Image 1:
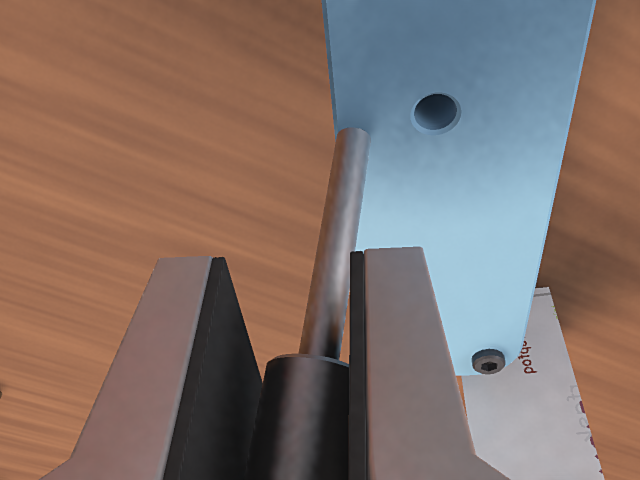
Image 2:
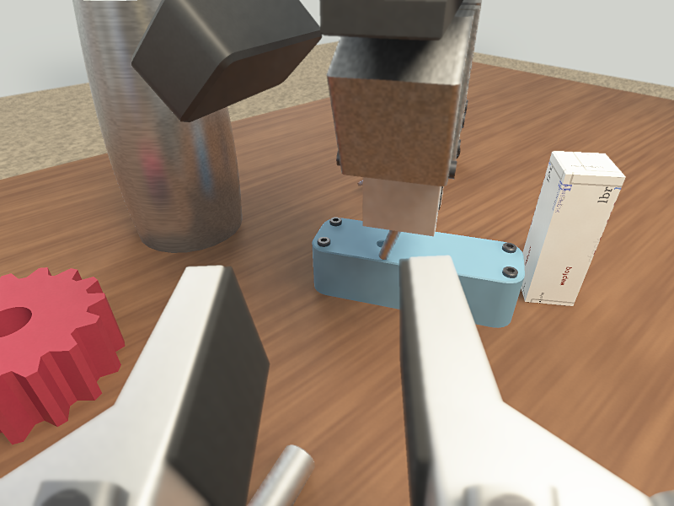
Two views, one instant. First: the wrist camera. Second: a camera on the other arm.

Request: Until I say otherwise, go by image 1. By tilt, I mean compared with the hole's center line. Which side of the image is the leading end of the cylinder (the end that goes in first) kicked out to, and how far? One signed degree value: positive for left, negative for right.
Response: -9°

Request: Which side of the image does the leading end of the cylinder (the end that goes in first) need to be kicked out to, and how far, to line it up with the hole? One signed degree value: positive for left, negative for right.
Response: 9°

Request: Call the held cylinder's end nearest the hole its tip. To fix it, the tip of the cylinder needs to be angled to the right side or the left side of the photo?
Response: It needs to be angled to the left side.

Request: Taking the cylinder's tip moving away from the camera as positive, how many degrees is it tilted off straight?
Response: -17°

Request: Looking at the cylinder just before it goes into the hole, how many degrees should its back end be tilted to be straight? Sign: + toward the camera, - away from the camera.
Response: +17°

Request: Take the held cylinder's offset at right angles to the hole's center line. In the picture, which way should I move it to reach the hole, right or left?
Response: right

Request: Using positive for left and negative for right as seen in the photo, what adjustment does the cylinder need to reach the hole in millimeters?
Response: -9.6 mm

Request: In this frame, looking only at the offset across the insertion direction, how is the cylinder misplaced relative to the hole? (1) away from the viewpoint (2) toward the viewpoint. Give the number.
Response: 1

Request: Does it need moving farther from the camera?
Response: No.

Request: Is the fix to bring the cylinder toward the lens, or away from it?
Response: Toward the lens, 1.5 mm.
